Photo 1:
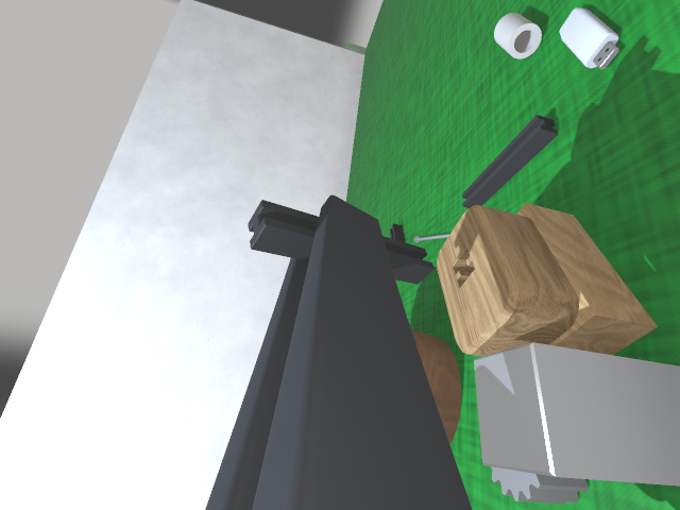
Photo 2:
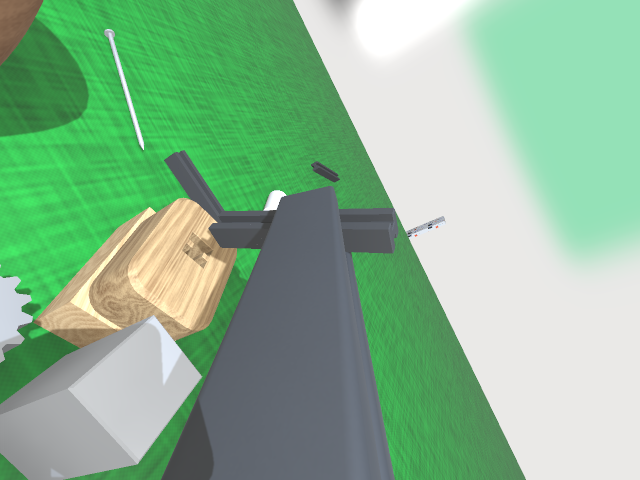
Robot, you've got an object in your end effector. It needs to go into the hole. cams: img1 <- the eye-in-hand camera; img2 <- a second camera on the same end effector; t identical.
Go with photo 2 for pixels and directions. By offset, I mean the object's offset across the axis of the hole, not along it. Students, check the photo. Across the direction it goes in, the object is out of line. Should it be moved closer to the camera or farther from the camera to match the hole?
Farther
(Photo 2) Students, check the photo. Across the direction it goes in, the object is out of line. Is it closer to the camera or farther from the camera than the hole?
Closer
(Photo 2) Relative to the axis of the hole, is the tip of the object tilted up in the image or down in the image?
Up
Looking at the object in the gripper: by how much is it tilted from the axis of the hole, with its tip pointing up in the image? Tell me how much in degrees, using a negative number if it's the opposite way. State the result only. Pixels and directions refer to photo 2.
22.3
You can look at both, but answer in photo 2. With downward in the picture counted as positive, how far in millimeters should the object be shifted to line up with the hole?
+3 mm
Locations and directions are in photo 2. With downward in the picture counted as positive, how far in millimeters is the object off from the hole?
-3 mm
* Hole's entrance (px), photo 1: (462, 267)
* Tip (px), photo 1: (421, 266)
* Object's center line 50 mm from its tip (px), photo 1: (304, 236)
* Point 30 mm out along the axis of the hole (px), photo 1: (387, 252)
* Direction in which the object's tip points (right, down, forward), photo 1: [0.79, 0.20, 0.57]
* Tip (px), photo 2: (220, 229)
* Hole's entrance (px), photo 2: (198, 250)
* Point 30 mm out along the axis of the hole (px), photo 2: (257, 219)
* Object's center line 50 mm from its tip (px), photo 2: (347, 230)
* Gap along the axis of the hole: 15 mm
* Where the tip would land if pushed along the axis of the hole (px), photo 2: (192, 244)
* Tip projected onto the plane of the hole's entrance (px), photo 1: (458, 273)
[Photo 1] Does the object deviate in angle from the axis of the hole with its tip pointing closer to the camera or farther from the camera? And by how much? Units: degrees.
Farther, 23.3 deg
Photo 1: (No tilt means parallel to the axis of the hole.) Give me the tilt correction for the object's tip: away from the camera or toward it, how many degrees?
Toward the camera, 23.3°
